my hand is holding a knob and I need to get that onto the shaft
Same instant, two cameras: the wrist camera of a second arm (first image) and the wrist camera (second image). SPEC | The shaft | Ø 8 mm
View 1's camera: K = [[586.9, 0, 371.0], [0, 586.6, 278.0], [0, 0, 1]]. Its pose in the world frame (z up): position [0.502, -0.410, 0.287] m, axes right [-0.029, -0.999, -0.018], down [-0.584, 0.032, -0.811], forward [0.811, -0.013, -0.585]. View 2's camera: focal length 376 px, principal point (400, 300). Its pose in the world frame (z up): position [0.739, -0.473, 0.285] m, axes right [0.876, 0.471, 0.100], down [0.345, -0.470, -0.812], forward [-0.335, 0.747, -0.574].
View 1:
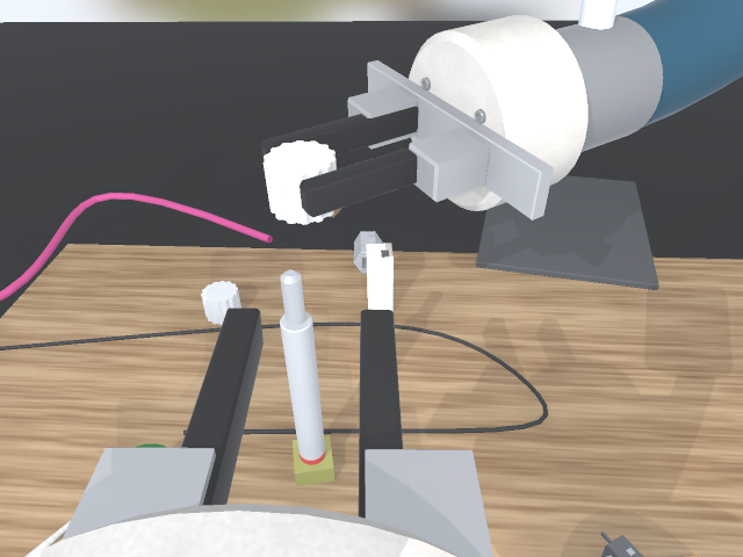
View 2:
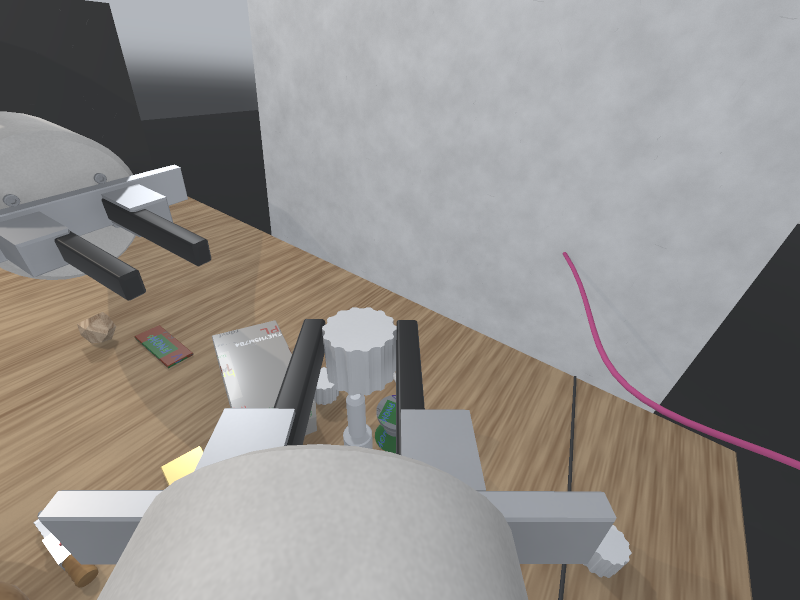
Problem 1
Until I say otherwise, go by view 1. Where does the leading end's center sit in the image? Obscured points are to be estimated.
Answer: (304, 204)
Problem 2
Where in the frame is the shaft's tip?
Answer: (290, 273)
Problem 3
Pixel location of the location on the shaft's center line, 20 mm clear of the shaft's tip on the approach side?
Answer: (284, 230)
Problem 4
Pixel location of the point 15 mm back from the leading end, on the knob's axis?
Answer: (300, 168)
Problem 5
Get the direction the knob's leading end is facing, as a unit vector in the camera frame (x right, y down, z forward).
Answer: [0.02, 0.76, 0.65]
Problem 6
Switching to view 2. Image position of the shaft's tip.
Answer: (355, 395)
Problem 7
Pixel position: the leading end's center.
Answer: (361, 370)
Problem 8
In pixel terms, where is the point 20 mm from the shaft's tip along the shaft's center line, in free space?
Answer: (353, 360)
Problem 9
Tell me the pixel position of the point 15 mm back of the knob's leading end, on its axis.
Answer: (360, 337)
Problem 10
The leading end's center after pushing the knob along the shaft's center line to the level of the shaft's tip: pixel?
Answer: (363, 415)
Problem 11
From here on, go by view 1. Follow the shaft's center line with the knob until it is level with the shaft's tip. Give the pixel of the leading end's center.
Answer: (309, 258)
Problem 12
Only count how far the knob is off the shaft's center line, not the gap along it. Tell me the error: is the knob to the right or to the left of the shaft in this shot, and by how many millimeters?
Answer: To the right, 8.0 millimeters
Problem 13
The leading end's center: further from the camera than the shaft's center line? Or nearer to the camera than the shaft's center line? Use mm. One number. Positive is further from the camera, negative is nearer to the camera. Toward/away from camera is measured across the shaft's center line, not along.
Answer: 7.7
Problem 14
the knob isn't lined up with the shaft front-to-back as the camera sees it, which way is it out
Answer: back, away from the camera
